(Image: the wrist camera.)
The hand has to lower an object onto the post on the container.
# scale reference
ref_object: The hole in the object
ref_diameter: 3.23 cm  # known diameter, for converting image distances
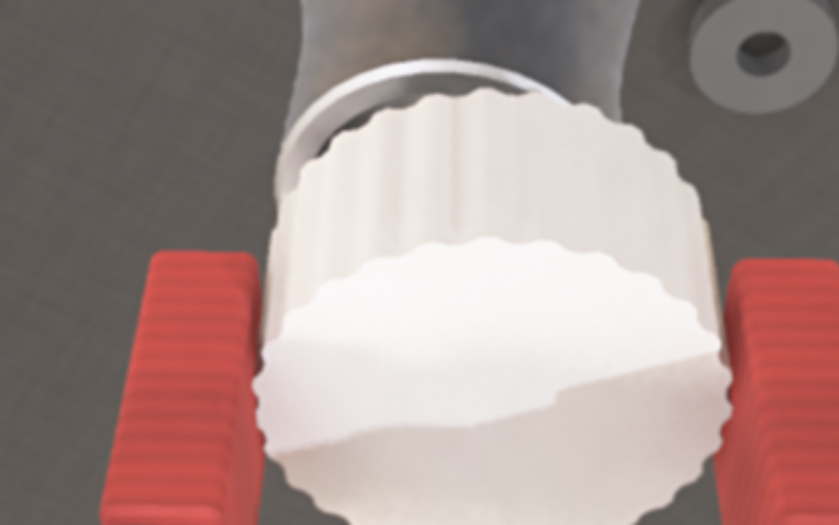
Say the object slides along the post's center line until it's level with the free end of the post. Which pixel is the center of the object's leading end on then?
(493, 205)

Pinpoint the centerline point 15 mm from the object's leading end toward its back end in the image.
(491, 401)

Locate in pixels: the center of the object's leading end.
(489, 268)

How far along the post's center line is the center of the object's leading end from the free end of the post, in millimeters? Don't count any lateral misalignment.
8 mm

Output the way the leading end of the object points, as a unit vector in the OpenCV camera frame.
[0.01, -0.75, 0.66]

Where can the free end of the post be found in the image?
(446, 209)

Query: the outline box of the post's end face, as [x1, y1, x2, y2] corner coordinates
[282, 71, 613, 326]

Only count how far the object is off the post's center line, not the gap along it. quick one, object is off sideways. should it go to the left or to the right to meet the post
to the left

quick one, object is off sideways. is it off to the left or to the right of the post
to the right

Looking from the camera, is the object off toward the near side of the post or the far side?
Near side

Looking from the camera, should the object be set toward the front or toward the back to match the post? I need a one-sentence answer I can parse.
It should be set toward the back.

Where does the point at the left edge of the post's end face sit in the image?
(281, 195)

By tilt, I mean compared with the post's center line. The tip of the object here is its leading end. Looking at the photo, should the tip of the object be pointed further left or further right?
It should be pointed further right.

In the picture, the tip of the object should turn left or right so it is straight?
right
